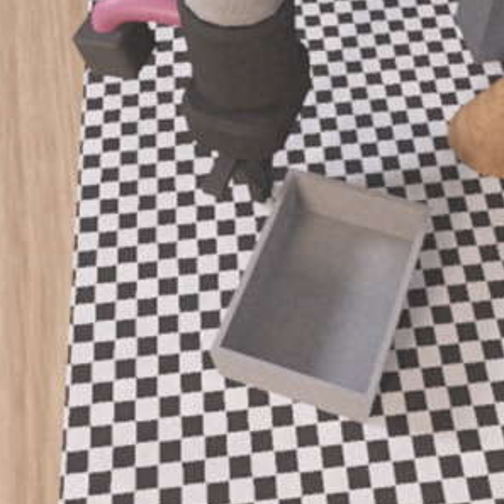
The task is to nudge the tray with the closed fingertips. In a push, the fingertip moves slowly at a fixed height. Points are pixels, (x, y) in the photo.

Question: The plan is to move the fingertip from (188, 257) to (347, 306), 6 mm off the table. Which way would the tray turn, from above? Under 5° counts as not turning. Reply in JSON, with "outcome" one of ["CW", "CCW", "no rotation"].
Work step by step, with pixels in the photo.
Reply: In the photo, it goes mostly right.
The center of mass is at (326, 294). Projected to the push's height, it's at (326, 300).
The push's line passes through the center of mass.
Pushing right, through the center of mass, slides it with almost no turn.
Answer: {"outcome": "no rotation"}
